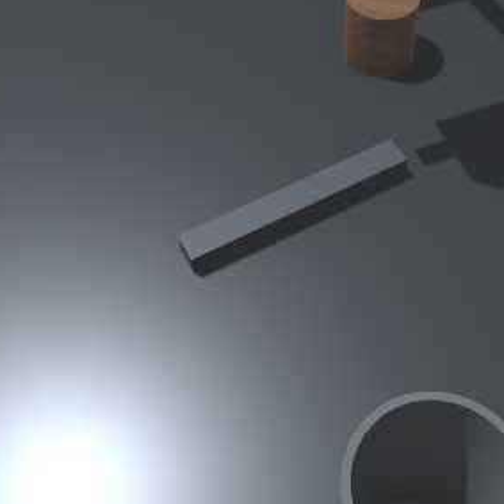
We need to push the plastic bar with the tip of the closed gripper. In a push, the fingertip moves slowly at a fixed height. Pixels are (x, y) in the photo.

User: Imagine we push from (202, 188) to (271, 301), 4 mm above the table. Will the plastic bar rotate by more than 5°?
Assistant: Yes.

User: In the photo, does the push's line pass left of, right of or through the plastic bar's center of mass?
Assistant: Left of it

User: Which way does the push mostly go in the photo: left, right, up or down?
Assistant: down
